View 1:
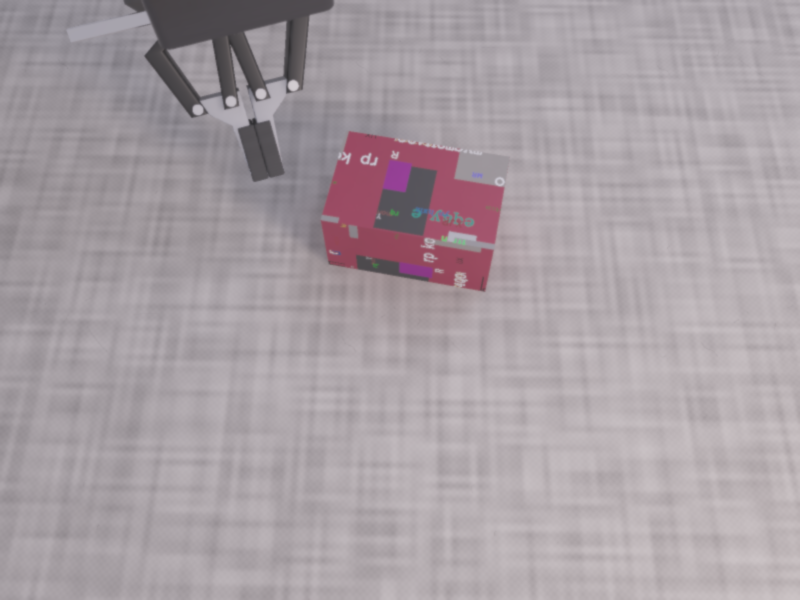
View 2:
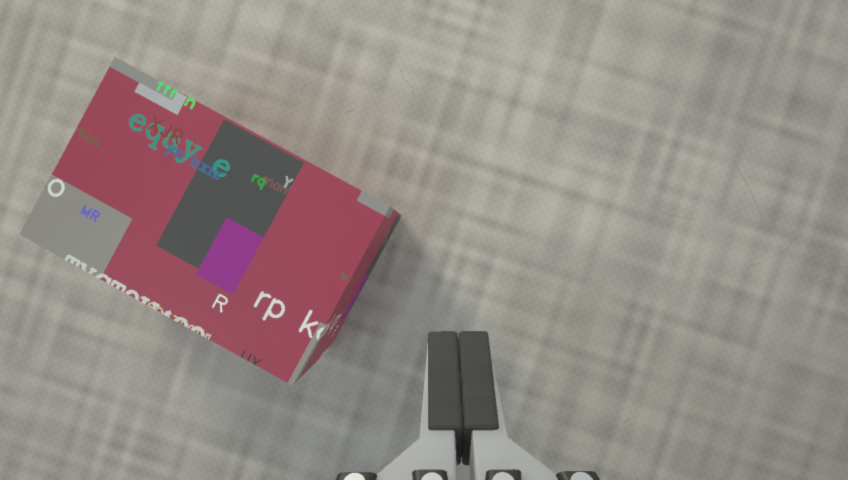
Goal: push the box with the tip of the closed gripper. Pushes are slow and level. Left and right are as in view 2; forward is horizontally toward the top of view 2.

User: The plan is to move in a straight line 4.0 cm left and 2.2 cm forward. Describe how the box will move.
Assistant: It slides along with almost no turn.

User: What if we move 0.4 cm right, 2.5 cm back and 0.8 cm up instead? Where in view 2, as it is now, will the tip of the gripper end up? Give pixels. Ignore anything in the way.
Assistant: (475, 459)
